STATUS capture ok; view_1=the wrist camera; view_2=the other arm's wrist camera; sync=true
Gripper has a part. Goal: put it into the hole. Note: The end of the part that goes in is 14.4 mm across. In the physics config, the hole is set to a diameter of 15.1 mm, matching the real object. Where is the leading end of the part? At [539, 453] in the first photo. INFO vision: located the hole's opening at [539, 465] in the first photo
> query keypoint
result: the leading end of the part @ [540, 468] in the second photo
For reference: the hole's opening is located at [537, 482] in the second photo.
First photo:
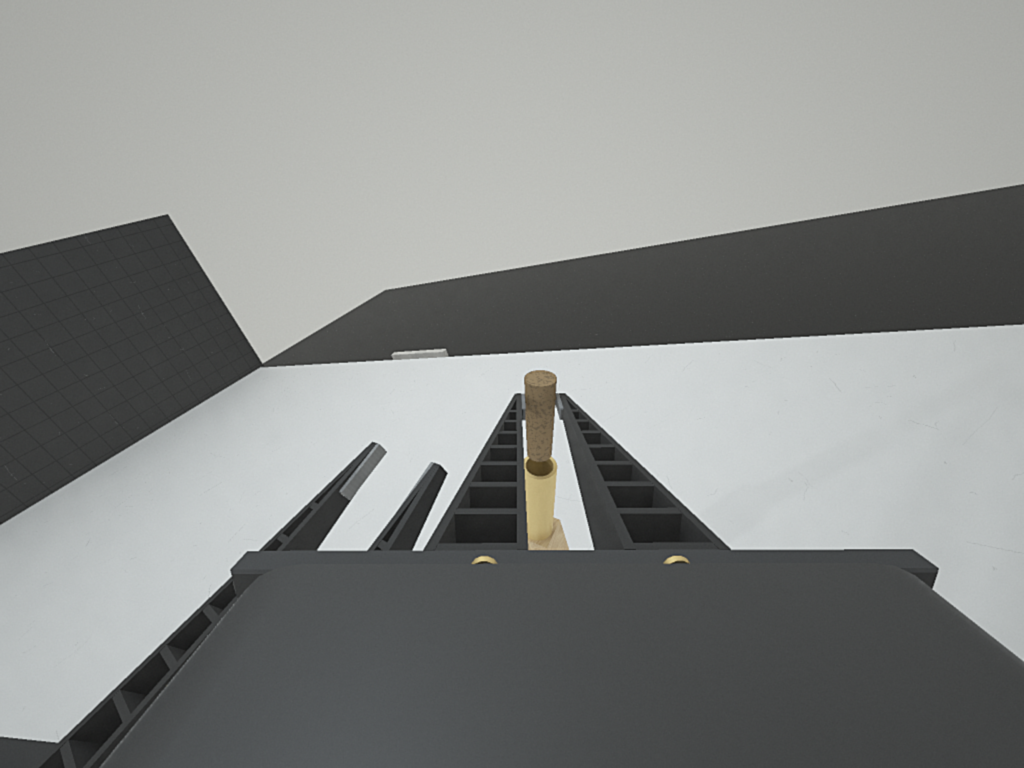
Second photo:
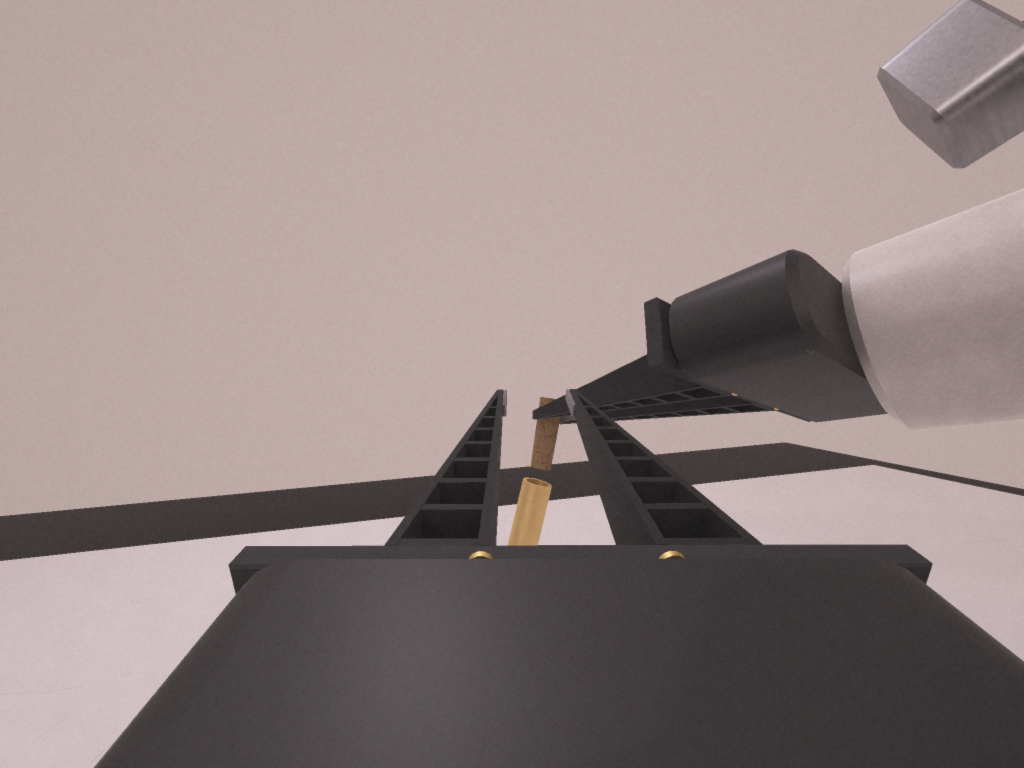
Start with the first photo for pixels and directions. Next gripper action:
Tilt the part's tail end 6 deg to the near side, pivoting on its tip. Then slide it straight in.
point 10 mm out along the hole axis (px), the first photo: [540, 452]
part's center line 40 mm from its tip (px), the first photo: [540, 387]
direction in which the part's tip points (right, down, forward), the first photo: [0.02, 0.86, 0.51]
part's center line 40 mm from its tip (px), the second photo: [550, 407]
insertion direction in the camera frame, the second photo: [-0.23, 0.97, -0.01]
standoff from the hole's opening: 9 mm
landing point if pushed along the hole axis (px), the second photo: [537, 482]
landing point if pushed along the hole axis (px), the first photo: [538, 465]
